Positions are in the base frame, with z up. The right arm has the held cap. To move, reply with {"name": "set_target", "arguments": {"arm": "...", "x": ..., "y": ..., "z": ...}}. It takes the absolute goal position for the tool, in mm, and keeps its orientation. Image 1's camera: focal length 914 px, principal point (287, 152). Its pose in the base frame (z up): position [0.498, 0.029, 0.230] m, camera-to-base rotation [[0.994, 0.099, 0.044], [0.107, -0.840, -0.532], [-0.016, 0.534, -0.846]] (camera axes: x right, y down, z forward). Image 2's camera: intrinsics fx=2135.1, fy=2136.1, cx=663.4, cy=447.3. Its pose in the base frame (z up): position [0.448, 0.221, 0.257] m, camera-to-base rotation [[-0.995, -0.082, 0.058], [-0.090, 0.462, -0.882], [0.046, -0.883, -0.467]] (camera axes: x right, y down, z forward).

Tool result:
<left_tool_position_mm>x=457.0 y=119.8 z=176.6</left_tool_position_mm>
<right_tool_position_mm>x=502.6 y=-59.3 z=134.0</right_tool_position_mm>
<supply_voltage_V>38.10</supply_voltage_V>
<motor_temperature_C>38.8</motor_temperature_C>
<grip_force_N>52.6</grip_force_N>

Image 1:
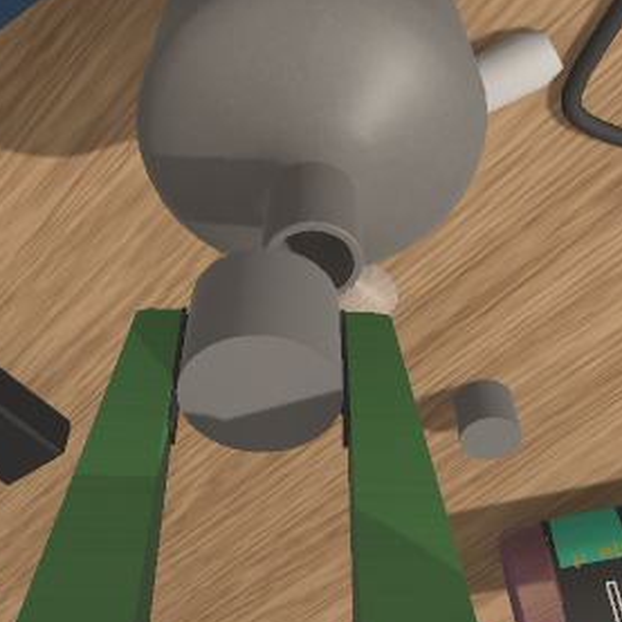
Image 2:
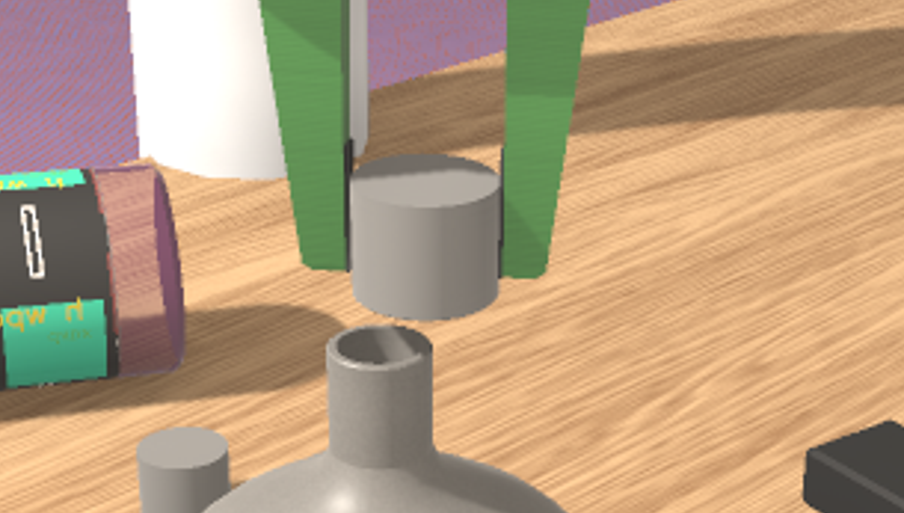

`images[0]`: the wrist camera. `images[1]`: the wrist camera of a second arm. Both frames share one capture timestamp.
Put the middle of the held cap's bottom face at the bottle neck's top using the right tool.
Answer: {"name": "set_target", "arguments": {"arm": "right", "x": 509.3, "y": -58.0, "z": 125.4}}
